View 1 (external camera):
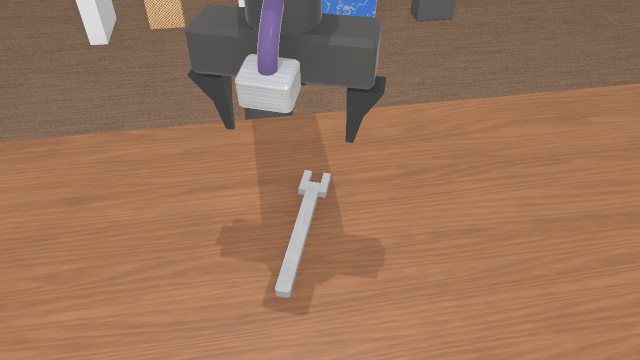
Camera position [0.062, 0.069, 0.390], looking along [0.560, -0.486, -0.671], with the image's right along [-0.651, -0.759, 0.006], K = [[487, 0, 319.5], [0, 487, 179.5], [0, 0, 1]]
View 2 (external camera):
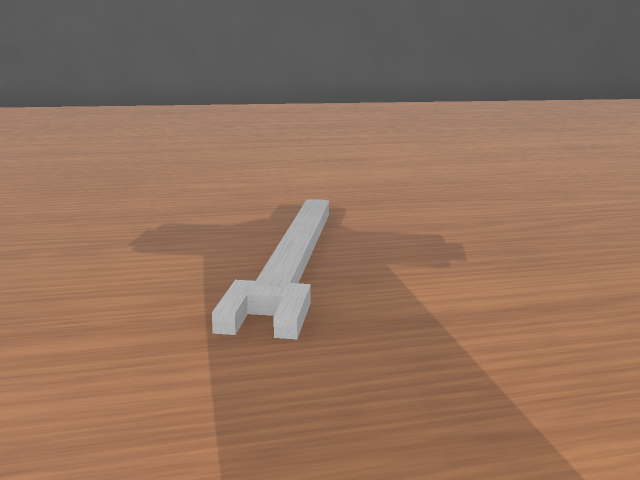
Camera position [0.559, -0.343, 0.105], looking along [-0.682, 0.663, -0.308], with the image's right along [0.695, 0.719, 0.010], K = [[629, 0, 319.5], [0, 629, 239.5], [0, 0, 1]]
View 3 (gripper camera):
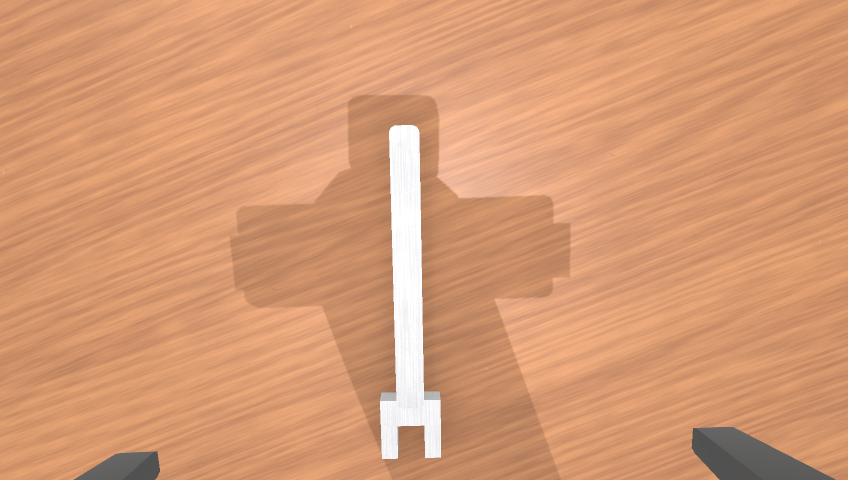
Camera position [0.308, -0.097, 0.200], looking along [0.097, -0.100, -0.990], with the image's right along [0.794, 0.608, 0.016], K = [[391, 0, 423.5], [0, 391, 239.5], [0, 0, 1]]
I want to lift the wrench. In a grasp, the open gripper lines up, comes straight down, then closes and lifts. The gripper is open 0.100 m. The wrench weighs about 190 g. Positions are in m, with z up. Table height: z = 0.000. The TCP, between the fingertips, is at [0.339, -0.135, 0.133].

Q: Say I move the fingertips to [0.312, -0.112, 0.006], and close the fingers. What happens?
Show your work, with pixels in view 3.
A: Open fingertips: [306, 217] and [508, 210]
Their height above the table: 0.006 m
Way in: clear.
The fingers overlap it by 0.003 m from their tips.
Width at the pads: 0.014 m
Once gripped, the pads press on it head-on.
Weight: about 190 g
Center of mass: [408, 314], 0.052 m horizontally from the middle of where it's gripped
The pads can hold that.
Answer: It's held firmly, and lifts cleanly.
